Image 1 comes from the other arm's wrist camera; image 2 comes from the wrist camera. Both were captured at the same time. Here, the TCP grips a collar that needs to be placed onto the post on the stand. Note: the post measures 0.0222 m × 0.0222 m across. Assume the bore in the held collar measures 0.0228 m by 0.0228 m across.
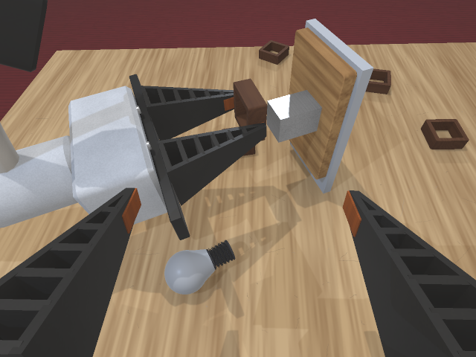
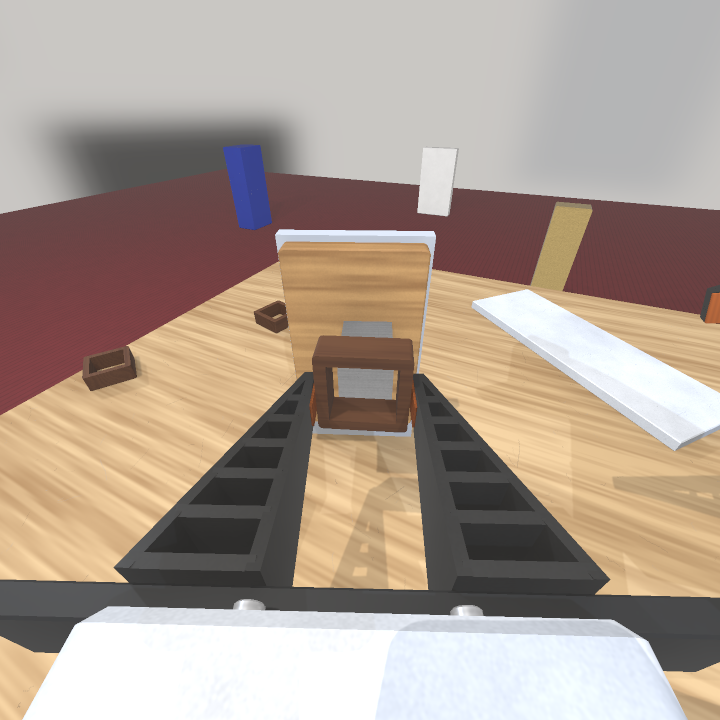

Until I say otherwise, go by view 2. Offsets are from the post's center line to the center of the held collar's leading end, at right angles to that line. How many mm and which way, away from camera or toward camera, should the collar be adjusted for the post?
15.5 mm away from the camera.
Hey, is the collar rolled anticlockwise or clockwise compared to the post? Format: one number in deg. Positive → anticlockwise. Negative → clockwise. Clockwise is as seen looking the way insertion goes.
0
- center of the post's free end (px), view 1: (273,122)
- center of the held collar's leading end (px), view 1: (258,109)
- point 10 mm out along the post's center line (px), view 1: (260,125)
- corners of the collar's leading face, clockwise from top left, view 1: (250,77), (267,104), (265,140), (250,113)
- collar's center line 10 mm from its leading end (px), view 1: (244,113)
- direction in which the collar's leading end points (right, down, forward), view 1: [0.95, -0.26, 0.17]
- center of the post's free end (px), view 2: (365,384)
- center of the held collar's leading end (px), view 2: (365,373)
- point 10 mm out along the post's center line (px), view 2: (364,402)
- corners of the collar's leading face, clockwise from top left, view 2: (318,334), (412,338), (405,408), (324,404)
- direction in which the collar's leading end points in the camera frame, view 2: [0.08, -0.58, 0.81]
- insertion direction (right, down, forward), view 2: [0.04, -0.60, 0.80]
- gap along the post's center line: 12.0 mm
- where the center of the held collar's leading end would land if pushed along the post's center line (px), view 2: (366,353)
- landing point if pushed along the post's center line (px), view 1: (274,105)
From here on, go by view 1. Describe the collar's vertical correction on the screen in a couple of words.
Move it down
